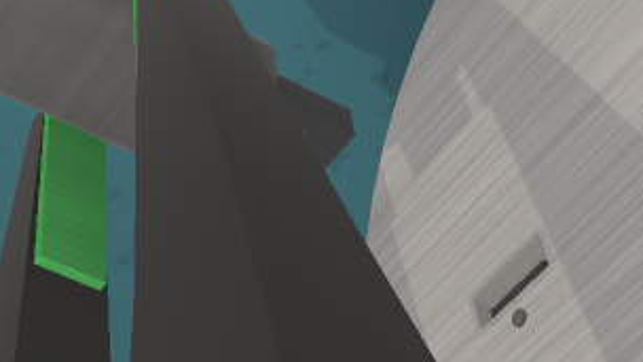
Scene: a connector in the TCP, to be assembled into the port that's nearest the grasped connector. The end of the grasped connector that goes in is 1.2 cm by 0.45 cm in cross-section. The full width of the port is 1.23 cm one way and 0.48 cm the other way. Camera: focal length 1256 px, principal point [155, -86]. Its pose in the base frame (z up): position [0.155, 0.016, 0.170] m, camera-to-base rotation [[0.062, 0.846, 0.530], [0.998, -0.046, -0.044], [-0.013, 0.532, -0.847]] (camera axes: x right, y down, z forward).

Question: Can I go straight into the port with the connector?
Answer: No. Move the connector 4.5 mm toward the bottom of the picture and 7.3 mm nearer to the camera. Then guide it straight in.
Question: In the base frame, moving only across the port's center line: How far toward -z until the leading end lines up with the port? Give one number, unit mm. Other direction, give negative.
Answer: -8.5
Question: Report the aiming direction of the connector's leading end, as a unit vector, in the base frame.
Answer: [0.56, 0.83, 0.00]
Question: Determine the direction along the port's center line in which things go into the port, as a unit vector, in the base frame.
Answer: [0.54, 0.84, 0.00]
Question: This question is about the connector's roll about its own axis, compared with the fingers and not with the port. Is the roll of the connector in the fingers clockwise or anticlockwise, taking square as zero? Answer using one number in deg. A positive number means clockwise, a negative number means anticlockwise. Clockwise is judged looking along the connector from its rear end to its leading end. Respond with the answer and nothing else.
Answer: 6
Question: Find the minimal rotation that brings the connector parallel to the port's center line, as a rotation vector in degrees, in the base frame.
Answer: [0, 0, 1]
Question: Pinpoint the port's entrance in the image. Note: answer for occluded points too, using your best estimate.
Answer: [510, 281]
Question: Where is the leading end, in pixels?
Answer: [323, 156]
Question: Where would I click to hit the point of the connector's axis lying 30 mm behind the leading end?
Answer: [93, 48]
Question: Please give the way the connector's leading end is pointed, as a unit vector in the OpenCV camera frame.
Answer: [0.86, 0.44, 0.26]
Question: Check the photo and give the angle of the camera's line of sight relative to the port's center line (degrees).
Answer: 55°
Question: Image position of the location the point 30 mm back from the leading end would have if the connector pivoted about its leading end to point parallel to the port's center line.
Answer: [90, 53]
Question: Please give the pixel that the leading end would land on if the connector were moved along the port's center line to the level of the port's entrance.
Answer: [489, 229]
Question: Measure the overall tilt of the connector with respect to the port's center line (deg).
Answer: 1°
